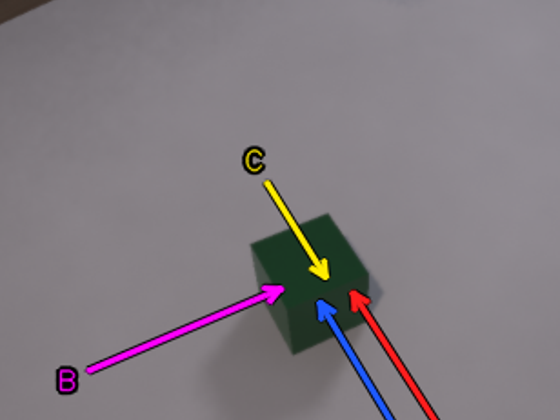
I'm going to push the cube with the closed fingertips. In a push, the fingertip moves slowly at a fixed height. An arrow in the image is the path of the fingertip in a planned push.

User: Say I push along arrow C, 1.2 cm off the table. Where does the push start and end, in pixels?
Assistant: From (267, 183) to (325, 277)

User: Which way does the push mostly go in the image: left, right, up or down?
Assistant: down

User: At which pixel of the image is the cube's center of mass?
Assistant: (310, 284)

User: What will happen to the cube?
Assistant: It slides, and turns clockwise by about 40° (seen from above).
